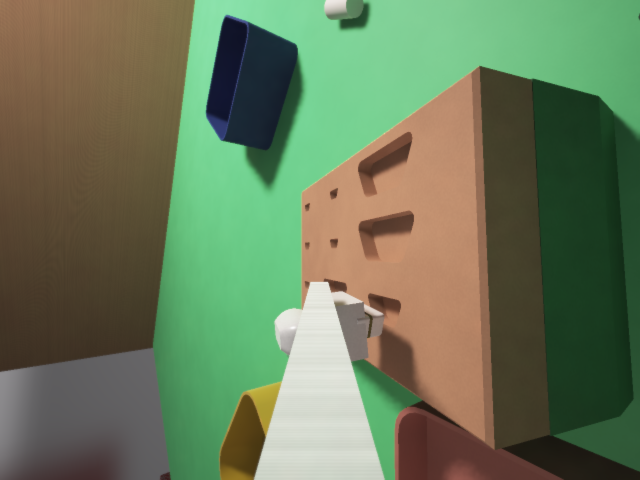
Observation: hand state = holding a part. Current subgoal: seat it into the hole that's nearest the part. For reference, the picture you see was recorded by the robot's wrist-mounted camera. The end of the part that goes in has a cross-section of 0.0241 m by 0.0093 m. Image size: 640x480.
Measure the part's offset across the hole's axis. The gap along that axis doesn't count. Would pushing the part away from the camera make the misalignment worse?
No
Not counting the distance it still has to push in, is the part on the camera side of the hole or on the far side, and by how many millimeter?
On the camera side, 5.5 mm.
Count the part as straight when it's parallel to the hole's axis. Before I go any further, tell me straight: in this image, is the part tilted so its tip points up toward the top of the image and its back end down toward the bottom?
Yes
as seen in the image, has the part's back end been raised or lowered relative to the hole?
it's been lowered.
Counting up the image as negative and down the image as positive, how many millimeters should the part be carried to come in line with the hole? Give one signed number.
-2.9 mm
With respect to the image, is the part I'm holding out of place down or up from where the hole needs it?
down
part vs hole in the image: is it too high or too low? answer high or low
low
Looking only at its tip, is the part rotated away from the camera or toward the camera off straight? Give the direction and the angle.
Toward the camera, 6°
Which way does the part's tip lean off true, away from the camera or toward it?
Toward
